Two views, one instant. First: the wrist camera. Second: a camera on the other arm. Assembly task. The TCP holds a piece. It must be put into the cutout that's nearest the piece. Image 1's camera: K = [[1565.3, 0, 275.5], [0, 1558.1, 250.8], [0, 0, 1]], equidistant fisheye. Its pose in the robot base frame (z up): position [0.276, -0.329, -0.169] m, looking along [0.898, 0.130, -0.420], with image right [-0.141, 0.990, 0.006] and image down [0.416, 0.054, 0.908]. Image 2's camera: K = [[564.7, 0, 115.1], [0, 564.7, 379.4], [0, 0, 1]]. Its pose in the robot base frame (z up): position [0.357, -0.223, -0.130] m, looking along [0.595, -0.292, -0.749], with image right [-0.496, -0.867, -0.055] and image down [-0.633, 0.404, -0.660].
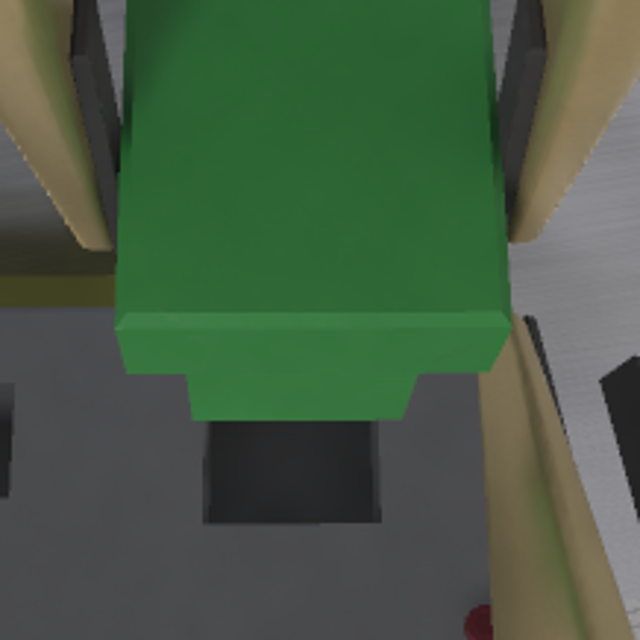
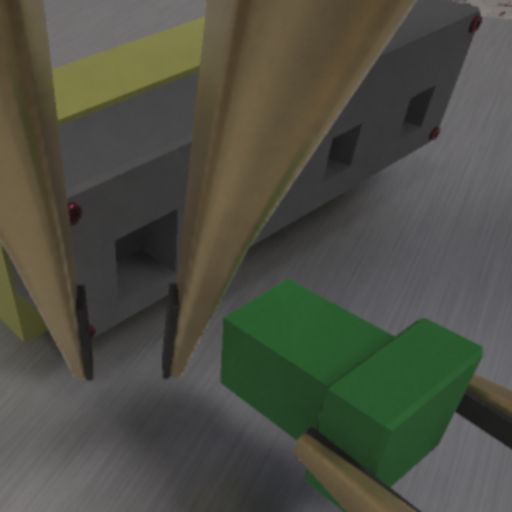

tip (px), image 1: [296, 321]
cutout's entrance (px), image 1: [291, 439]
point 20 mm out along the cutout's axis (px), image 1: [291, 391]
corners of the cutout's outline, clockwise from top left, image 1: [204, 358], [376, 357], [381, 523], [202, 524]
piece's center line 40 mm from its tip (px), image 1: [308, 178]
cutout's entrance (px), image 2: [147, 258]
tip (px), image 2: [253, 332]
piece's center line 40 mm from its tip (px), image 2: [386, 418]
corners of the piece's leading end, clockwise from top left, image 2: [223, 317], [287, 278], [278, 344], [220, 382]
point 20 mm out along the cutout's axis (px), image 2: [192, 289]
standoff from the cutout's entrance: 44 mm
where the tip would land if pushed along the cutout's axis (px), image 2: [146, 258]
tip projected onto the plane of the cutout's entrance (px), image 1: [294, 441]
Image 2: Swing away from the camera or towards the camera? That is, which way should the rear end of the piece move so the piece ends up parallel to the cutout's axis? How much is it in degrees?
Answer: away, 4 deg
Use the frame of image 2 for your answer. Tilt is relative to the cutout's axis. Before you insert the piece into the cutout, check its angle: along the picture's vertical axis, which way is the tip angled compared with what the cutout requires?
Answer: Down
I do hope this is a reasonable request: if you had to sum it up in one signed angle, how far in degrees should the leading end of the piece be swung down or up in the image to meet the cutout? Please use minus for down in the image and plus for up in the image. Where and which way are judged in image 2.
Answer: +2°
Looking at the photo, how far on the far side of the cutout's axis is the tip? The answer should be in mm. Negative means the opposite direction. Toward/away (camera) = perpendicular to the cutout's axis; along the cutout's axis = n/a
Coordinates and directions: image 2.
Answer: 0
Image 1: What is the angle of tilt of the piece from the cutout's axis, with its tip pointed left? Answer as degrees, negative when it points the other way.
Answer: 1
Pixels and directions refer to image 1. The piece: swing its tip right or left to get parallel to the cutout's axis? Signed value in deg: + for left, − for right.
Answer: -1
